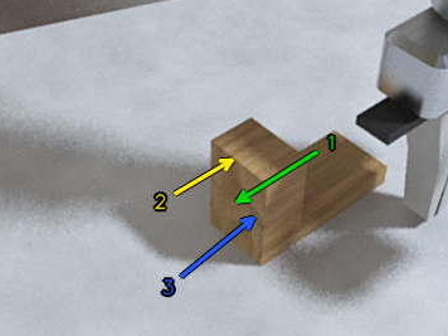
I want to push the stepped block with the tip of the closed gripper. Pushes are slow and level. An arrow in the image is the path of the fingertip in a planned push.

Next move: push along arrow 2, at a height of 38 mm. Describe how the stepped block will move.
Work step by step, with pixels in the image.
The push goes from [175, 193] to [231, 160].
In the image, it goes mostly right.
The center of mass is at [278, 189]. Projected to the push's height, it's at [280, 167].
The push's line passes above the center of mass.
Pushing right, above the center of mass, turns it clockwise.
Answer: It slides, and turns clockwise by about 15° (seen from above).
